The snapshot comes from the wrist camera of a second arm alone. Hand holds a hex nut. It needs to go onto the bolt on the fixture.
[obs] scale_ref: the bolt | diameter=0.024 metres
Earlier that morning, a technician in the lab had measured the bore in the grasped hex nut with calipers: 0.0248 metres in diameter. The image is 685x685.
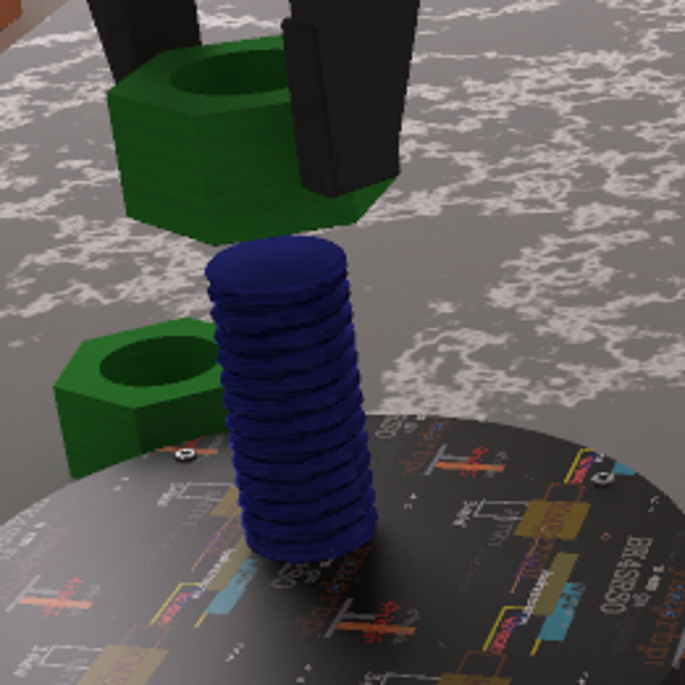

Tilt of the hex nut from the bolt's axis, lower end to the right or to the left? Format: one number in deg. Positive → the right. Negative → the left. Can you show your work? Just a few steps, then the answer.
Lower end at (265, 196)
20 mm back along its center line: (249, 74)
If it were straight, that would be at (249, 74)
The difference has a component of 0.0 px to the right
At about 6.47 px/mm, that's 0.0 / 6.47 = 0.0 mm
Its tail end leans asin(0.0 / 20) = 0° that way
Final answer: 0
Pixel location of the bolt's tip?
(274, 259)
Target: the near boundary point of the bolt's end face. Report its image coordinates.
(278, 283)
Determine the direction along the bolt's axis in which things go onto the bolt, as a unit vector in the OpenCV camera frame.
[0.07, 0.87, 0.48]
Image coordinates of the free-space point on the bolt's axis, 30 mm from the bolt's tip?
(250, 78)
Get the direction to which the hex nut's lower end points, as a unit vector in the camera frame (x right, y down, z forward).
[0.07, 0.87, 0.48]
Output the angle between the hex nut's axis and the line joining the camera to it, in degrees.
71°
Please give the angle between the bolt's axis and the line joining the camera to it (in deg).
69°
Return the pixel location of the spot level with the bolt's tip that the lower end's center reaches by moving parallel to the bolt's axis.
(273, 258)
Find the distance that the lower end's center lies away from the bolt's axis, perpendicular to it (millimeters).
0.3 mm
